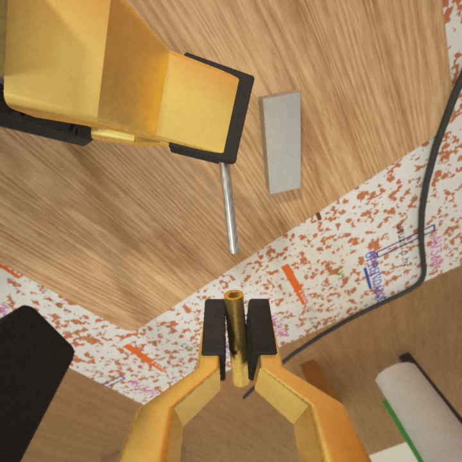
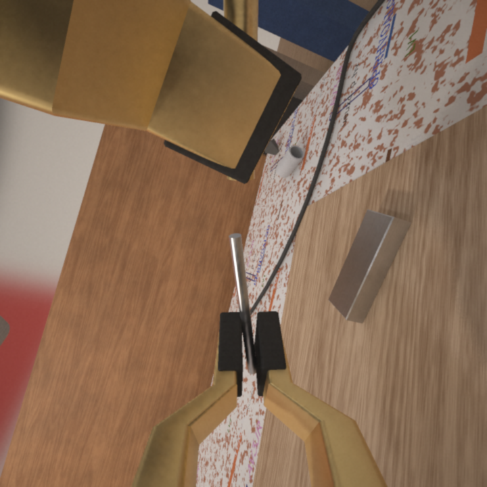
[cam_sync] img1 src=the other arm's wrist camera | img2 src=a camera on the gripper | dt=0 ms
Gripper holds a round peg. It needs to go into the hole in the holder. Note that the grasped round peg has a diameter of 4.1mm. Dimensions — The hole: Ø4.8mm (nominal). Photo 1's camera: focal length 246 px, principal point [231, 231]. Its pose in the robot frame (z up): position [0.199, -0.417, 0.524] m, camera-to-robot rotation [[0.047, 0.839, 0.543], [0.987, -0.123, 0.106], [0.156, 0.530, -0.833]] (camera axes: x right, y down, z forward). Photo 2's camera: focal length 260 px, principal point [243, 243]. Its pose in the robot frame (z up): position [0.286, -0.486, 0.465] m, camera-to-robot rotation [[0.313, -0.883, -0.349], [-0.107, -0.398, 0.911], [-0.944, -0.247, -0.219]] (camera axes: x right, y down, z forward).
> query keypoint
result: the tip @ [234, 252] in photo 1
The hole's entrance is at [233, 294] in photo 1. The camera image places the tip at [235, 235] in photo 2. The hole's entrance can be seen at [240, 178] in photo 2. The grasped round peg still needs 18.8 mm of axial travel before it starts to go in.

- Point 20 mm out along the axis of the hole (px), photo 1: [229, 248]
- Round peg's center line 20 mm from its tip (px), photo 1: [228, 199]
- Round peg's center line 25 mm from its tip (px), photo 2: [243, 298]
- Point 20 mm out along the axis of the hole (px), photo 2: [240, 240]
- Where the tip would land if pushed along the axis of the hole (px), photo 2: [234, 177]
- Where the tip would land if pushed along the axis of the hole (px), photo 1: [237, 296]
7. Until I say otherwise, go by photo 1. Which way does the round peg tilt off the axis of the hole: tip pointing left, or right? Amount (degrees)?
1° right
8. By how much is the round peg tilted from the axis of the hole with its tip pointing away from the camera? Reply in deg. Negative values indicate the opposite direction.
-6
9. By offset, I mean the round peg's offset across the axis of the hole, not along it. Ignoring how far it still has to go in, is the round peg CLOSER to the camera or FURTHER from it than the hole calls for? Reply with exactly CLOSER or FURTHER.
CLOSER
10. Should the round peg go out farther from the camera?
Yes
